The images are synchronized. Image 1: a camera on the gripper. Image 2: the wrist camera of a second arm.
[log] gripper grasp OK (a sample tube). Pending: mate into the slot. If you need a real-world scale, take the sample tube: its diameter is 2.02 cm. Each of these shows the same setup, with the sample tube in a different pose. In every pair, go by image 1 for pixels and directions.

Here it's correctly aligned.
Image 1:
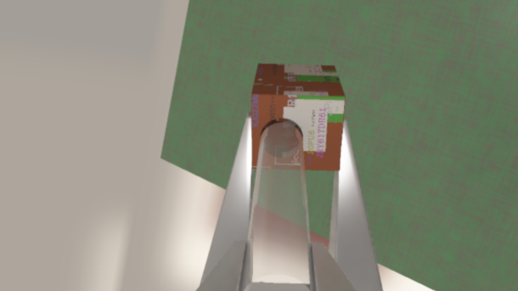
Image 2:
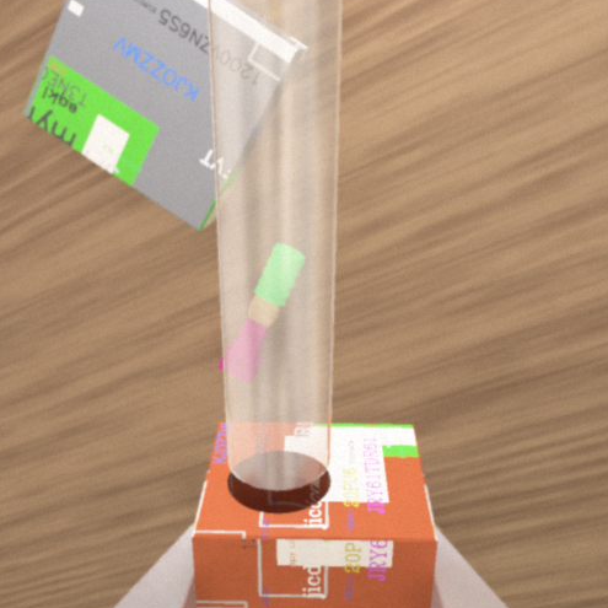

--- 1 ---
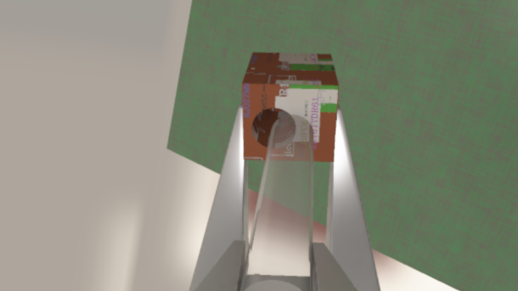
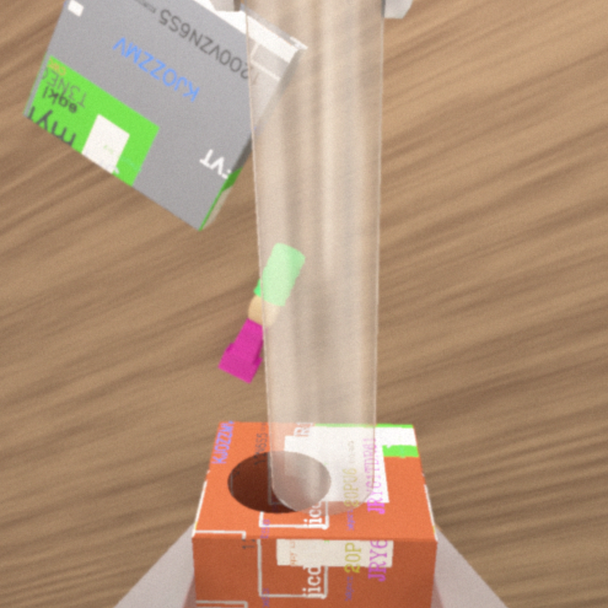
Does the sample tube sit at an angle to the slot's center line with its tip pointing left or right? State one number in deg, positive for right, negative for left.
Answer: 2

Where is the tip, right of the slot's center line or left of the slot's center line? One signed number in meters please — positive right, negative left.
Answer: 0.0089

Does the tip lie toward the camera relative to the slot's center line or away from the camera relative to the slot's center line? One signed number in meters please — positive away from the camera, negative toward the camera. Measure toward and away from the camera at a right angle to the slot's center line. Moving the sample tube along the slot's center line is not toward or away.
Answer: 0.0016
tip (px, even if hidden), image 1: (292, 133)
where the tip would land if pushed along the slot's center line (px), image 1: (292, 132)
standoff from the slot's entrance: 0.0006 m
